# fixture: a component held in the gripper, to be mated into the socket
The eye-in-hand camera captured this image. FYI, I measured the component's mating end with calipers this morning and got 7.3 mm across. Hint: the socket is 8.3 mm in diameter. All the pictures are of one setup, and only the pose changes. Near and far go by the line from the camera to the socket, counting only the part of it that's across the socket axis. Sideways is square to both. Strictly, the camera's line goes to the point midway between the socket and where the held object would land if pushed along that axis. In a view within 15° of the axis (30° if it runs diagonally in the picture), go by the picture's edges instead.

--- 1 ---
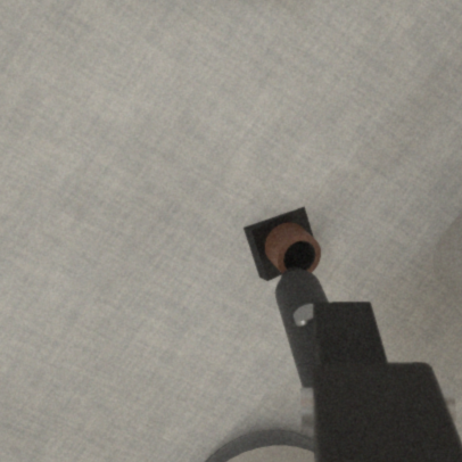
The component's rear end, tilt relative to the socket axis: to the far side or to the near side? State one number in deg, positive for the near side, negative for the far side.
10

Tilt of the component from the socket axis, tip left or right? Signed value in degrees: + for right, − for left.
10
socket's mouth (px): (299, 257)
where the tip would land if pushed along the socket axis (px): (291, 277)

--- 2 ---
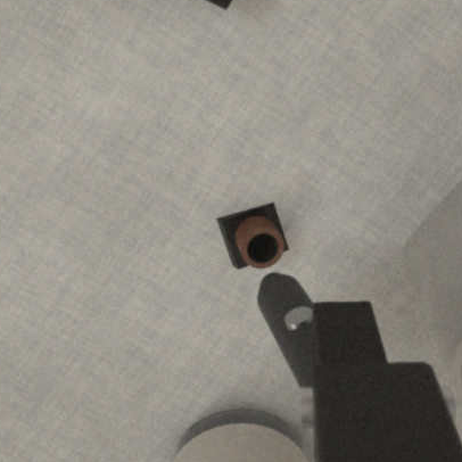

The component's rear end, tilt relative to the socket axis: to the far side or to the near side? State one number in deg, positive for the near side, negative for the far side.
2

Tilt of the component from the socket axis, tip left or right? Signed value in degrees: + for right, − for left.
-2
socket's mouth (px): (262, 248)
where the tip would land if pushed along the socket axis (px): (258, 256)
